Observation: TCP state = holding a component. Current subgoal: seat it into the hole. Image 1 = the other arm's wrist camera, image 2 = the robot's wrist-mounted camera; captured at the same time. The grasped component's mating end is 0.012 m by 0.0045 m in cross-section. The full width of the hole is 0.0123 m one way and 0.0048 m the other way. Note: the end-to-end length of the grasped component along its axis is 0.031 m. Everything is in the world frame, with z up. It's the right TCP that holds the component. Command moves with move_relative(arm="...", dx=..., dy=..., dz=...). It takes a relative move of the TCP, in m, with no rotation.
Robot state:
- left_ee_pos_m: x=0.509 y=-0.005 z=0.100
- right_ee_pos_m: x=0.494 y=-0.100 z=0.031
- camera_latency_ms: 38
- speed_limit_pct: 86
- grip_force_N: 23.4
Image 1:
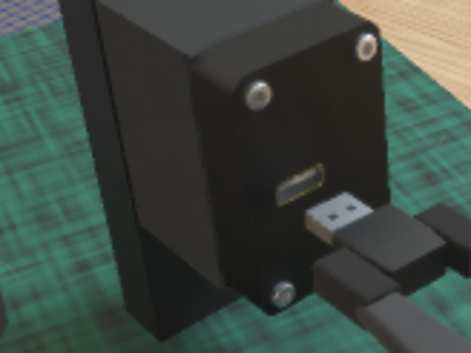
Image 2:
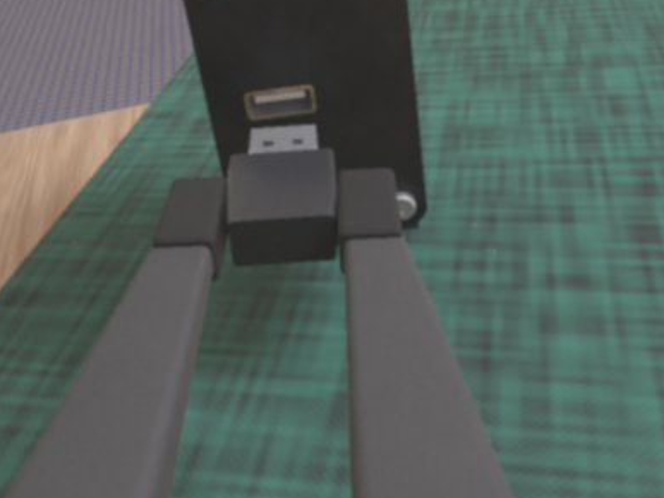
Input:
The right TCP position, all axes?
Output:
x=0.494 y=-0.100 z=0.031
